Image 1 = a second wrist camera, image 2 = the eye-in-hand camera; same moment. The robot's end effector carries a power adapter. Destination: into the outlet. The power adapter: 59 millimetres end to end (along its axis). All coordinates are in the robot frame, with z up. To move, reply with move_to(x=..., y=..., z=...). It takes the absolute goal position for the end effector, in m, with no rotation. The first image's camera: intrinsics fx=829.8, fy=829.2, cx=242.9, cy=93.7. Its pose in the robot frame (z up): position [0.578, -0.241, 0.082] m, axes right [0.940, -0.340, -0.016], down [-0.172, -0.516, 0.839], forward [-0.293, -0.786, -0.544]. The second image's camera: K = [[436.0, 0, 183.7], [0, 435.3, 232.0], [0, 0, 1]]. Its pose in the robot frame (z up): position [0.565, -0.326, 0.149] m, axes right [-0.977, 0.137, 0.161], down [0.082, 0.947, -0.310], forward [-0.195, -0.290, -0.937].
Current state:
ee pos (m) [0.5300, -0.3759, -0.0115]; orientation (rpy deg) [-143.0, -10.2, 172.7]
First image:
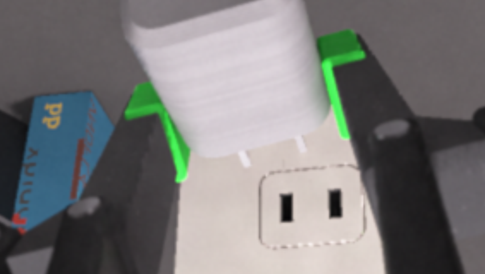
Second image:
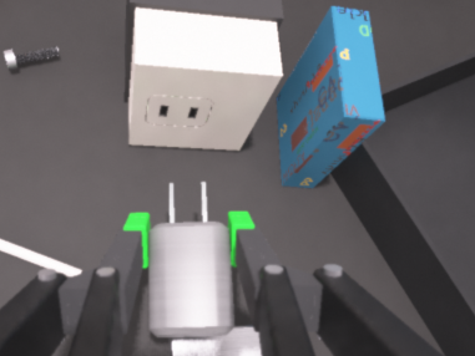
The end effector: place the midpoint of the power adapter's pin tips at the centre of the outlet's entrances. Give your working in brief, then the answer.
Now at [0.5300, -0.3759, -0.0115]
Move by [-0.0014, -0.0350, -0.0020]
x: 0.5300 - 0.0014 = 0.5286
y: -0.3759 - 0.0350 = -0.4109
z: -0.0115 - 0.0020 = -0.0135
So: move_to(x=0.5286, y=-0.4109, z=-0.0135)
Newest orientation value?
[-143.0, -10.2, 172.7]
